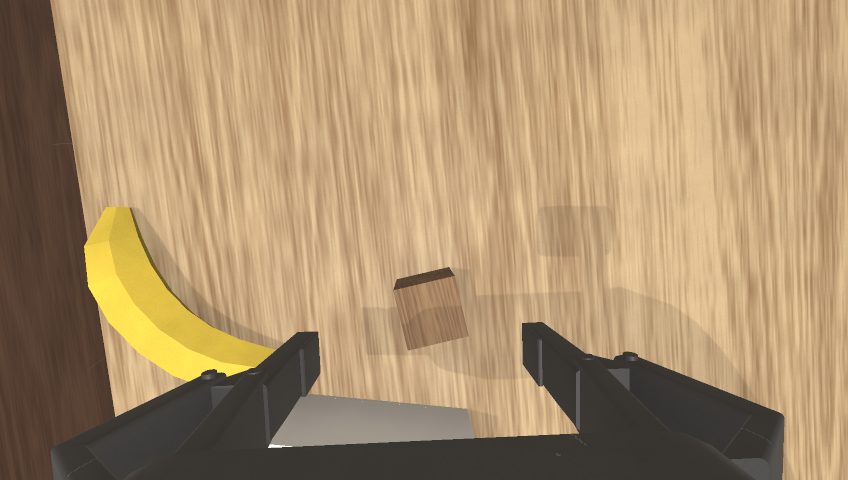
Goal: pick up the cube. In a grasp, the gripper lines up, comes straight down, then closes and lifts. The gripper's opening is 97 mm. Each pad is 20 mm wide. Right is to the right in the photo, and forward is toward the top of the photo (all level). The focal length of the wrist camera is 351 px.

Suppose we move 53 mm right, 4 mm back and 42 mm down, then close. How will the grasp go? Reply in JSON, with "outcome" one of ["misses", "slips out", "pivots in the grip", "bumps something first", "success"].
{"outcome": "bumps something first"}

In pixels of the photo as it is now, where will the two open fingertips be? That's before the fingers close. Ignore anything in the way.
(427, 331) and (587, 324)

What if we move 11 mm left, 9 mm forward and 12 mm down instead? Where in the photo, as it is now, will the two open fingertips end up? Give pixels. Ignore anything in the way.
(303, 326) and (494, 318)

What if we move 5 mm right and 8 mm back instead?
(330, 368) and (531, 359)
